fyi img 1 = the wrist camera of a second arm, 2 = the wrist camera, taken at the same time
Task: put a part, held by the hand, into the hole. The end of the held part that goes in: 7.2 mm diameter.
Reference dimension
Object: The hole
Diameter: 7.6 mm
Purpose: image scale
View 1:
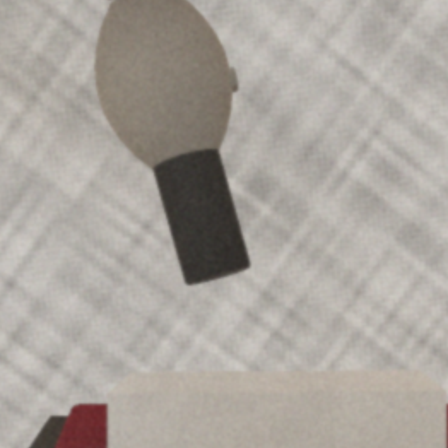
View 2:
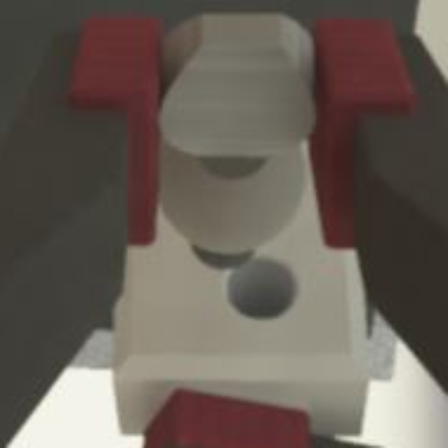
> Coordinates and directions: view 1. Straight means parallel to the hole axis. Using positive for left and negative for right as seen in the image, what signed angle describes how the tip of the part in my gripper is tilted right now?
-15°

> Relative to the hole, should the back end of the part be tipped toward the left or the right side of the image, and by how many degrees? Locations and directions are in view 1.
Toward the right side, 15 degrees

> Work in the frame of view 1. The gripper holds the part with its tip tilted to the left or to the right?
The tip is tilted to the right.

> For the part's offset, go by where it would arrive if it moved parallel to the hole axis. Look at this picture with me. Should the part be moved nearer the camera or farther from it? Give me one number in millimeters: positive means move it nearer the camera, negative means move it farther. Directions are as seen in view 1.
+3.9 mm

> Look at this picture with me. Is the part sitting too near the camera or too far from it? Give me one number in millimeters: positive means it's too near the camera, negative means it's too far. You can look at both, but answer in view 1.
-3.9 mm

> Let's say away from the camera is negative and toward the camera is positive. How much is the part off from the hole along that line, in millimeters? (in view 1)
-3.9 mm

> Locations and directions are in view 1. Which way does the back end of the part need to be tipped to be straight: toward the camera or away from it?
The back end needs to be tipped away from the camera.

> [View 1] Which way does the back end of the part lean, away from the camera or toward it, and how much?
Toward the camera, 2 degrees.
